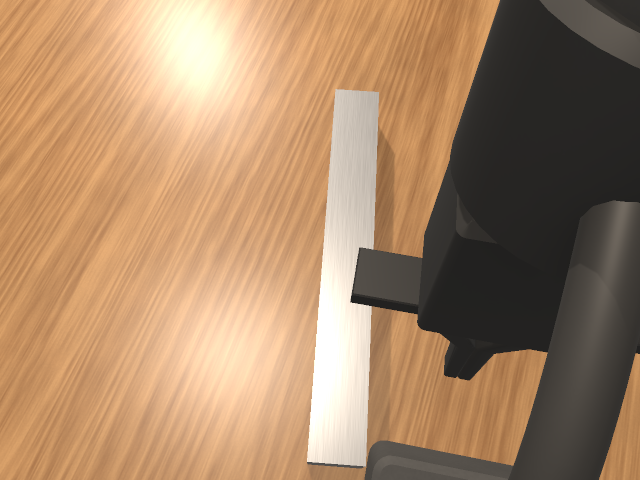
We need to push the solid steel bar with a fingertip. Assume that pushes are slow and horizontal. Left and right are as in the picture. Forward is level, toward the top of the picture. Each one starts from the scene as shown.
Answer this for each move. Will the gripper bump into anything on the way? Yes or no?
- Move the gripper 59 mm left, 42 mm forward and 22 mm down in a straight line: Yes
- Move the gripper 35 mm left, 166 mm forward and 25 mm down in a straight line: Yes
